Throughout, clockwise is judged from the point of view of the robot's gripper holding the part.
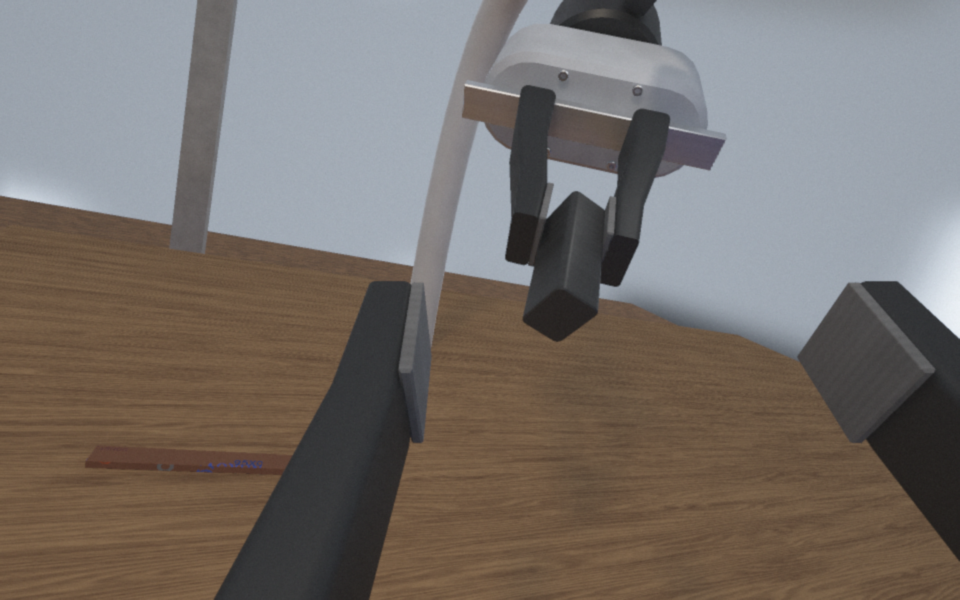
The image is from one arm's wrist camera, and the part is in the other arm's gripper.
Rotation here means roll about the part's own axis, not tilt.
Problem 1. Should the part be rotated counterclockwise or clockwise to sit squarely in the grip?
clockwise
